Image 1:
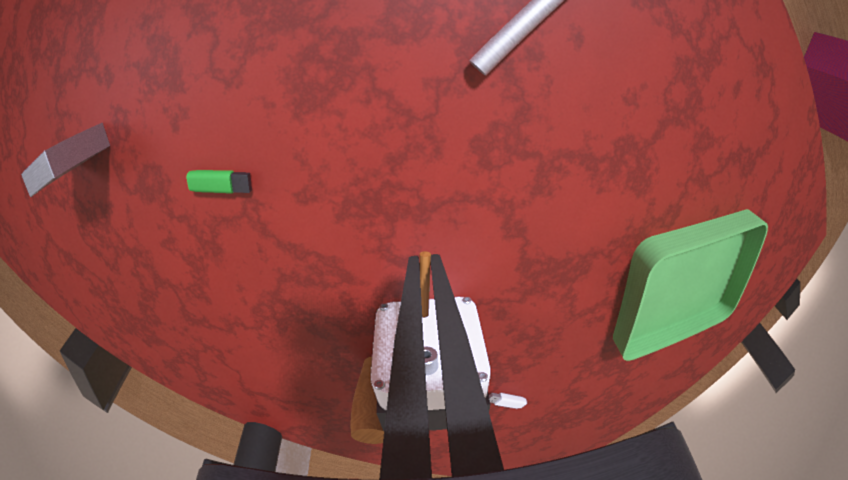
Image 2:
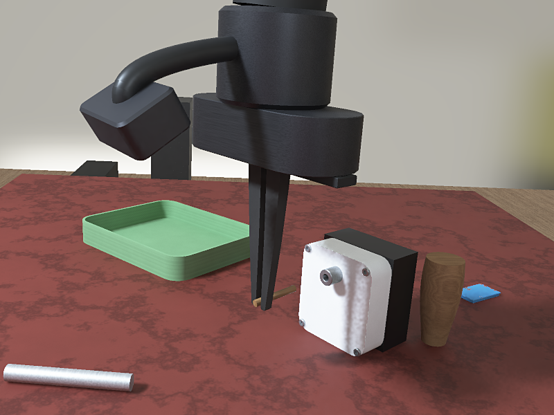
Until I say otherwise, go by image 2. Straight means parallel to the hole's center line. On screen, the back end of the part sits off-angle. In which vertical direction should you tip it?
Up
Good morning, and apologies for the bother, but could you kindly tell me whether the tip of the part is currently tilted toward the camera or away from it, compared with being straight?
Toward
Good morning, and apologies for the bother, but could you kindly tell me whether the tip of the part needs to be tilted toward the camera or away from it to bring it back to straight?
Away
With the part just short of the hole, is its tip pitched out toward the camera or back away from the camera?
Out toward the camera
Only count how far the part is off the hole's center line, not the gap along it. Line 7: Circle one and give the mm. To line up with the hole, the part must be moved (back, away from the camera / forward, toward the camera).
Forward, toward the camera, 1.1 mm
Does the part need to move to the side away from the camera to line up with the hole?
No
